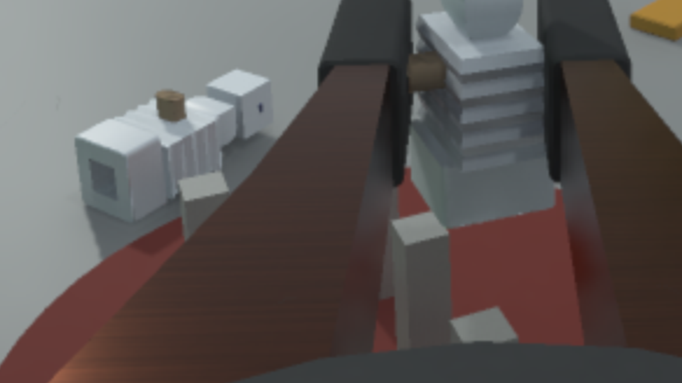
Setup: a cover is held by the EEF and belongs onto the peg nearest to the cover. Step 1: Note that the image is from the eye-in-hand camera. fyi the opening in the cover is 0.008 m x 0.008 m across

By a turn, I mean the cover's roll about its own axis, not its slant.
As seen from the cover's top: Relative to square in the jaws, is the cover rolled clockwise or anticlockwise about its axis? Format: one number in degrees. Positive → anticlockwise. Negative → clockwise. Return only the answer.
19.2
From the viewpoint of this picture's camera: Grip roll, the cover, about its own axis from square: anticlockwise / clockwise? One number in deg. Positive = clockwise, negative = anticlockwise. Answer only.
-19.2
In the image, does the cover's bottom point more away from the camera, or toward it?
Away
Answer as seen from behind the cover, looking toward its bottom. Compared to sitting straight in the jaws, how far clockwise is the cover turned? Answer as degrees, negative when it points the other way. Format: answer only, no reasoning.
-19.2
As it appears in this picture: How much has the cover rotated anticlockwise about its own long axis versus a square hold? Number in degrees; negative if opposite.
19.2
